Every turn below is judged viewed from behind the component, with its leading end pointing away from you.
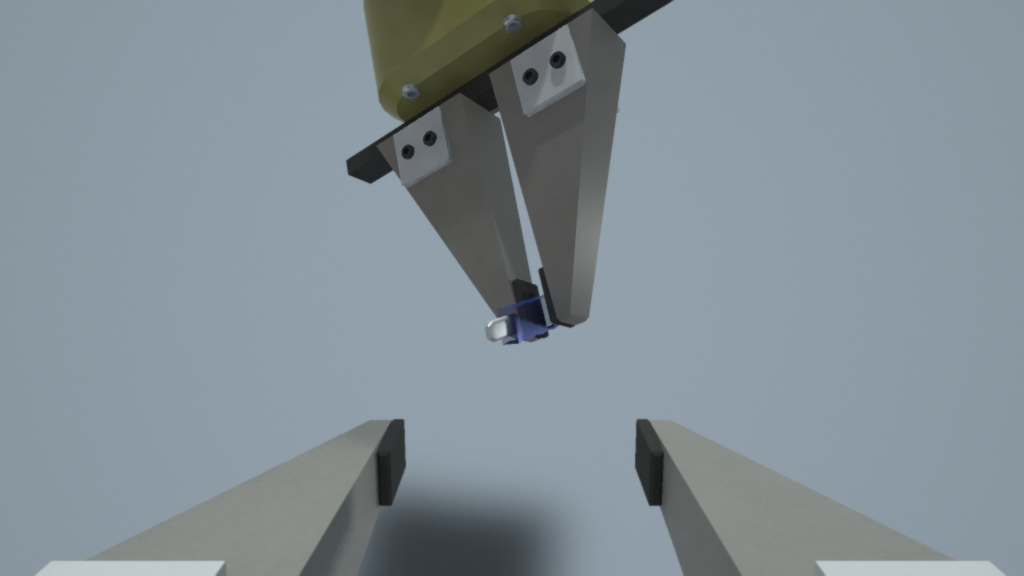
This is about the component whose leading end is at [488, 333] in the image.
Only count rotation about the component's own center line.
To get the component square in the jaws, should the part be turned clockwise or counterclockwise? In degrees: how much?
15 deg clockwise
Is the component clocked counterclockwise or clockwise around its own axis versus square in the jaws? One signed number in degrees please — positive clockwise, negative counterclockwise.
-15
